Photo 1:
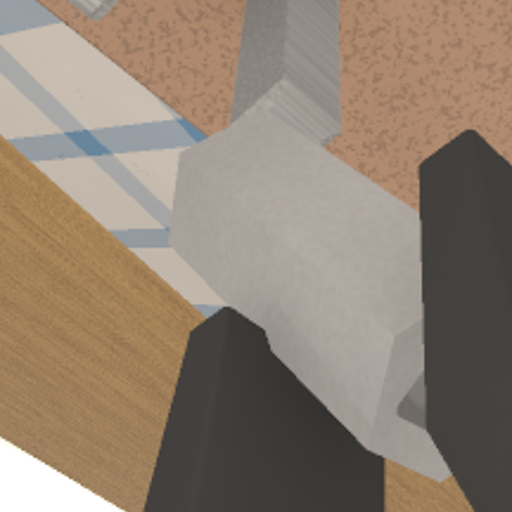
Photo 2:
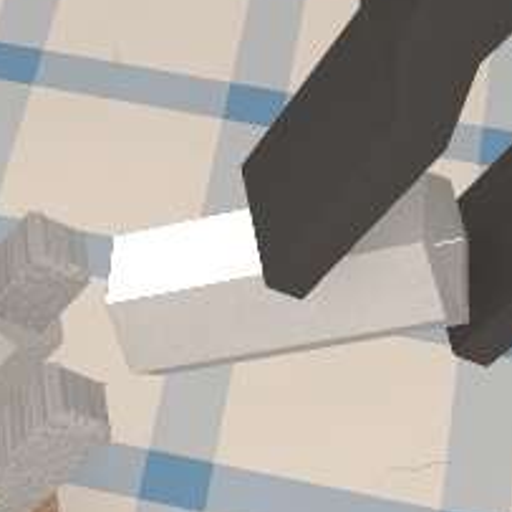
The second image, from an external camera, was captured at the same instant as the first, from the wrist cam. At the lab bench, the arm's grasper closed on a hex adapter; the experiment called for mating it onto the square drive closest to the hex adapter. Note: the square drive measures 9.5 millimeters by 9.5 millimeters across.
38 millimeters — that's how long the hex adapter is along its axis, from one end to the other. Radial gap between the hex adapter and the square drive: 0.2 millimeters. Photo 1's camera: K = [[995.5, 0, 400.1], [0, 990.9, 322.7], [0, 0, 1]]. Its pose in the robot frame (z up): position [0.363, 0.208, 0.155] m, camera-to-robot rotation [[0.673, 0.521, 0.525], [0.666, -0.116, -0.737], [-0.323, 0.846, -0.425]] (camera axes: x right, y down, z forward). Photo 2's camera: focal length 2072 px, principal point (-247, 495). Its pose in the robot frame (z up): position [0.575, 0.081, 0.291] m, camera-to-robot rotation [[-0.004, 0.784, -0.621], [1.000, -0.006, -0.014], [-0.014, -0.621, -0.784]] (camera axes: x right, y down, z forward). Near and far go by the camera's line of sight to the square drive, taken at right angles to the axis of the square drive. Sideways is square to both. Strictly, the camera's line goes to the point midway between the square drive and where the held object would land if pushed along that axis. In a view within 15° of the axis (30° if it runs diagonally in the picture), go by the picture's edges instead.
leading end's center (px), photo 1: (248, 197)
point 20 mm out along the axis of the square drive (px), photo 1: (278, 243)
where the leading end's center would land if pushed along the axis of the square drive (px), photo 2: (71, 372)
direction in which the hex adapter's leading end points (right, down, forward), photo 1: [-0.55, -0.46, 0.69]
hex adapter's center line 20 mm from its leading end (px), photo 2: (294, 277)
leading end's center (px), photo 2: (137, 307)
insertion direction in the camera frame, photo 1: [-0.06, -0.67, 0.74]
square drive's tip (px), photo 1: (284, 135)
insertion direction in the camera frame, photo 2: [-0.49, 0.54, 0.68]

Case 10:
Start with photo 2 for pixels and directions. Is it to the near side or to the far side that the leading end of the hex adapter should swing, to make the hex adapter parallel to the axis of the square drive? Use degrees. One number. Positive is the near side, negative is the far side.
-5

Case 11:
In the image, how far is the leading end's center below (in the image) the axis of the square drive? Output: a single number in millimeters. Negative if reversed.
-3.1
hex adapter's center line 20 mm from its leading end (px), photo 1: (348, 280)
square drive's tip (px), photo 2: (83, 395)

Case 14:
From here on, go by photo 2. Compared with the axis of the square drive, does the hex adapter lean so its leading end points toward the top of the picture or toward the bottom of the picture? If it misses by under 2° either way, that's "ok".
up
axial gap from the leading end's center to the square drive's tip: 13.6 mm
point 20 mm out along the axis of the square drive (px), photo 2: (183, 299)
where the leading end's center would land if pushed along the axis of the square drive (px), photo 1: (254, 127)

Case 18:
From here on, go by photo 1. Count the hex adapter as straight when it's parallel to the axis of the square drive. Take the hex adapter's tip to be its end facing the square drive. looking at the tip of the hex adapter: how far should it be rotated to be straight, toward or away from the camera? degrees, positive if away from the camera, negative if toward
-13°

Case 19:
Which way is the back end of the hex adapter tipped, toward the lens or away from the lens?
Toward the lens

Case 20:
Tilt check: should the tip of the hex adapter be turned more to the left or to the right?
right

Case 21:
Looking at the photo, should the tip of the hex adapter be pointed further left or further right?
It should be pointed further right.
